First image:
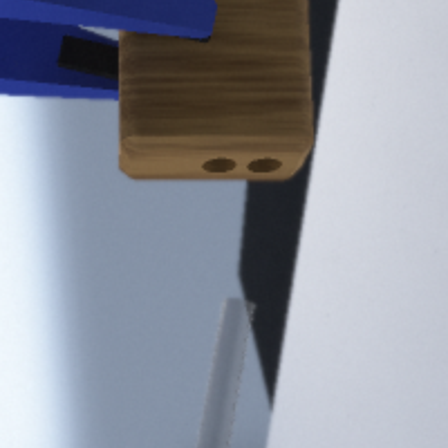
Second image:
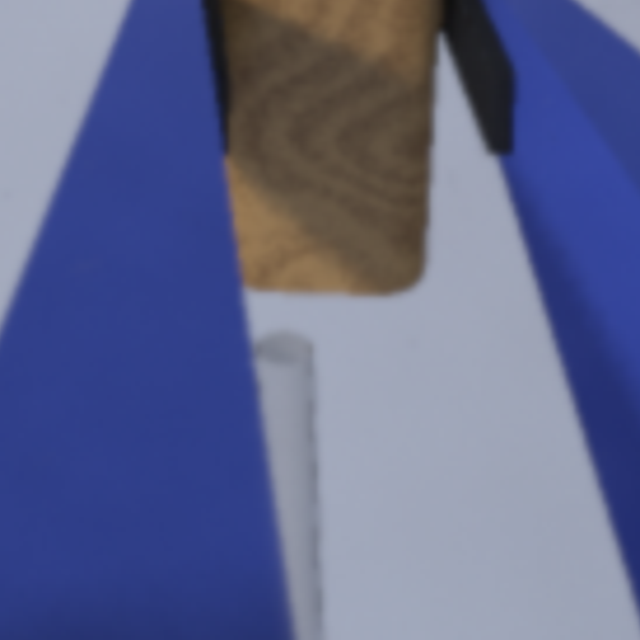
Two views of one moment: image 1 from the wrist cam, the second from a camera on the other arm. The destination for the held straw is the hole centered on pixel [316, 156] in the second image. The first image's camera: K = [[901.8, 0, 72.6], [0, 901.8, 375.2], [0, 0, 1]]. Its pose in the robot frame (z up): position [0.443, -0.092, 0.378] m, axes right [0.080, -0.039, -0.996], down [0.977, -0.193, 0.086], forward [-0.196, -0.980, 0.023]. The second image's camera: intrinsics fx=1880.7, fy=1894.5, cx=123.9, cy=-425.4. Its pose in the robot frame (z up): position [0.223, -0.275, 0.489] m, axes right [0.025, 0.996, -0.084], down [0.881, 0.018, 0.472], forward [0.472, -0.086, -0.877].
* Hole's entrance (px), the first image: [219, 165]
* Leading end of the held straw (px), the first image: [238, 303]
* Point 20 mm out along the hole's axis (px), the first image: [221, 256]
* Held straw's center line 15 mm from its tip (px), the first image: [225, 372]
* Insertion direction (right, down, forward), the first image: [0.01, -0.98, 0.19]
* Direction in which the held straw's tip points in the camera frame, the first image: [0.21, -0.95, 0.23]
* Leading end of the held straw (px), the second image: [283, 348]
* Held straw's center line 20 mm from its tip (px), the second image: [290, 509]
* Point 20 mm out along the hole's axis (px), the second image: [312, 308]
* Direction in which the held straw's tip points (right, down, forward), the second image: [-0.05, -0.98, -0.20]
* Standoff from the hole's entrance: 29 mm
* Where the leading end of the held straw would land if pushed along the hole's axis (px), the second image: [288, 131]
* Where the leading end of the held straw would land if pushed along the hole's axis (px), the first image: [234, 171]

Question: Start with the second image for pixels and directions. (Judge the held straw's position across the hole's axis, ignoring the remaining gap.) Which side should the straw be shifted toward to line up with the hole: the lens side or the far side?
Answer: the lens side

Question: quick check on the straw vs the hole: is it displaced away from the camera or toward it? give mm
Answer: away from the camera, 4 mm

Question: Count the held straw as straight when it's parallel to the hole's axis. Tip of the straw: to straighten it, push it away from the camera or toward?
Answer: Toward

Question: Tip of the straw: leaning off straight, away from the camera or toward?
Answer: Away

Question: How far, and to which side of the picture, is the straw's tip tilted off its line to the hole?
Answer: 3° to the left
